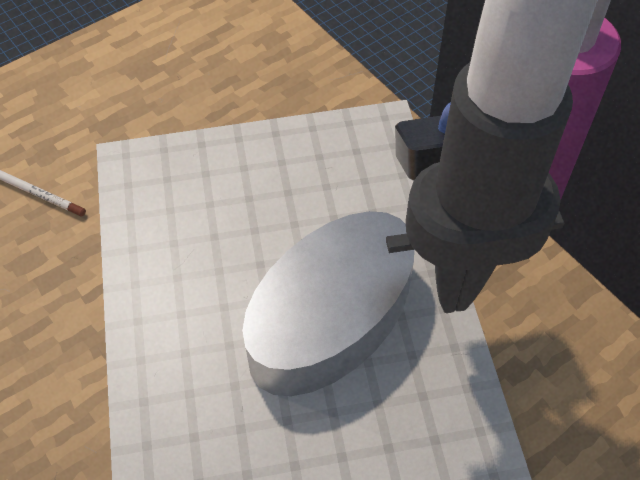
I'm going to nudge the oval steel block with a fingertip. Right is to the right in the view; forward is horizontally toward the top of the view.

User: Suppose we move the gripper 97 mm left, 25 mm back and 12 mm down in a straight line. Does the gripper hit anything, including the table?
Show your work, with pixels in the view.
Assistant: Path of the gripper's tip: [454, 308] to [309, 351]
Height above the table: 49 mm to 36 mm
After 48 mm, a finger hits the oval steel block at [375, 325].
Answer: Yes
